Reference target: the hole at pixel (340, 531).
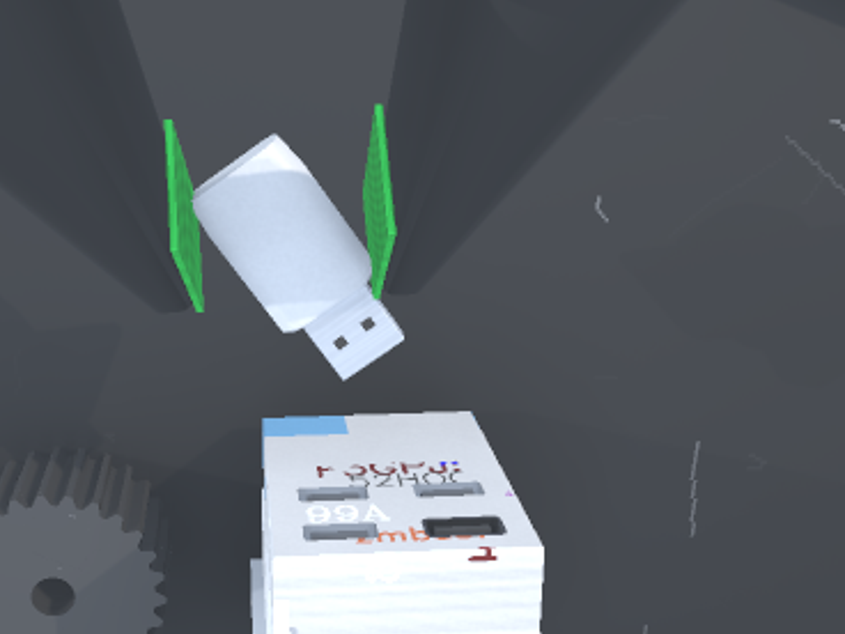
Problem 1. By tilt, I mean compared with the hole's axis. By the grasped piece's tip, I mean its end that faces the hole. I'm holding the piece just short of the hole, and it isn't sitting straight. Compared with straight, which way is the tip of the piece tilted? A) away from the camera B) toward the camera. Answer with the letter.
A
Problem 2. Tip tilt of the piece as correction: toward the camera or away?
As correction, the tip should be tilted 4° toward the camera.
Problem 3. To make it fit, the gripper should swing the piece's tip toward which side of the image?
Left
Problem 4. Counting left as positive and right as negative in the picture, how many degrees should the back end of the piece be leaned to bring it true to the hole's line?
-35°
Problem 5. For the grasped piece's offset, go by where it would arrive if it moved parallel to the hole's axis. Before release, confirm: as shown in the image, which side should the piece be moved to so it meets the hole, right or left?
Left
